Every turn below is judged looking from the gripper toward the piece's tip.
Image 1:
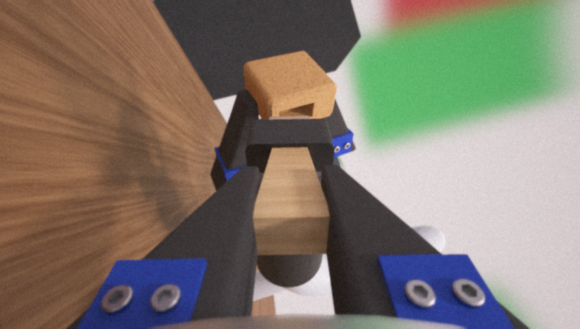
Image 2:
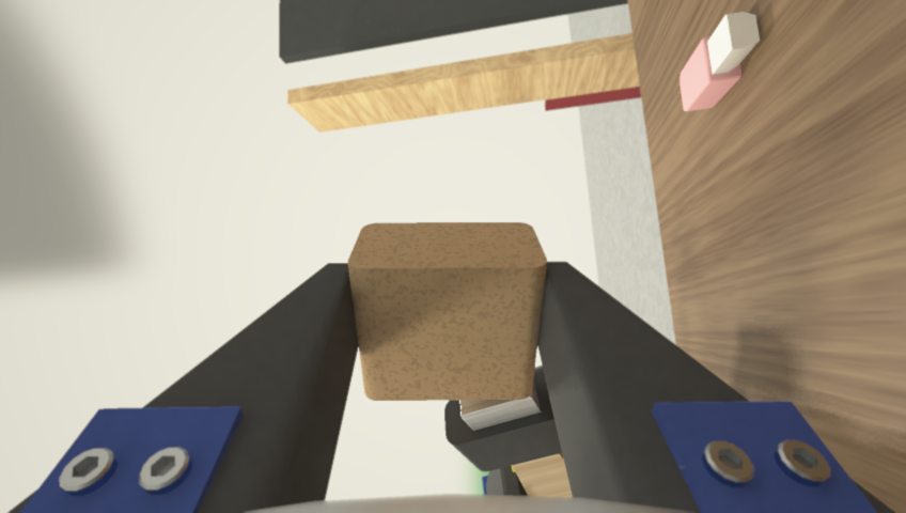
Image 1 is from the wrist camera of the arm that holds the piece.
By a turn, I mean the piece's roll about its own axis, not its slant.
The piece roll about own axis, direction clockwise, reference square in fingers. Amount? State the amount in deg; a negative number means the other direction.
0
